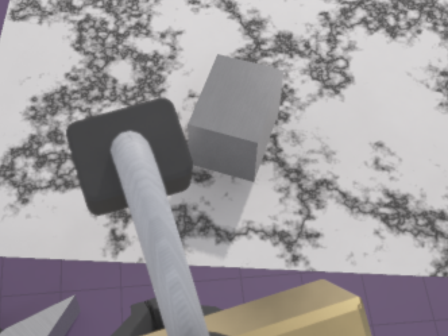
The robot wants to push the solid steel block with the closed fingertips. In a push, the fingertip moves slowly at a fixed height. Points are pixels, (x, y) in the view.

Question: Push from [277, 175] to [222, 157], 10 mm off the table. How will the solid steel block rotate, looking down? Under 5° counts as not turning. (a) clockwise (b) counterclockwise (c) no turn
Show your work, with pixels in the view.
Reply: In the view, it goes mostly left.
The center of mass is at [235, 117]. Projected to the push's height, it's at [235, 131].
The push's line passes below the center of mass.
Pushing left, below the center of mass, turns it clockwise.
Answer: a
